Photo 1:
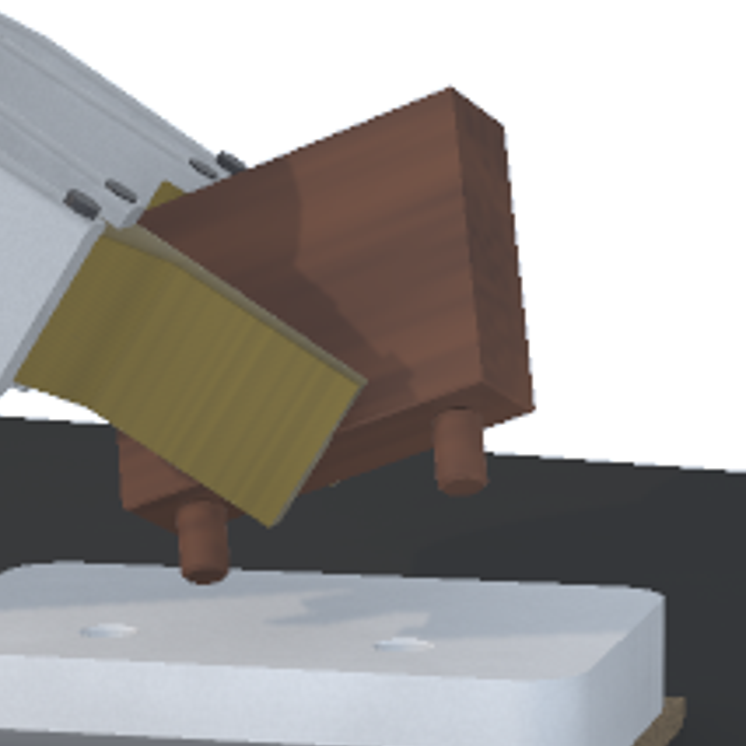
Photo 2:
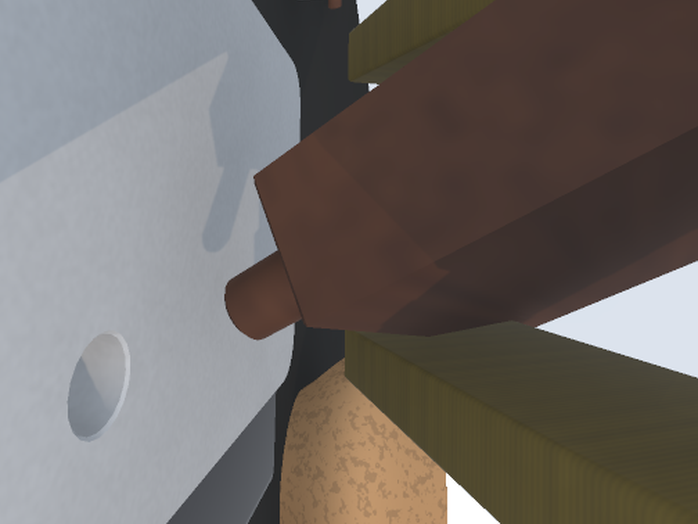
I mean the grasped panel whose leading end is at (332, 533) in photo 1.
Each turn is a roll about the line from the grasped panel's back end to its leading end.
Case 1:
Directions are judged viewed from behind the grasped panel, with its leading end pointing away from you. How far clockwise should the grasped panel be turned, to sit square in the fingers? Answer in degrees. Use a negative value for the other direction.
-15
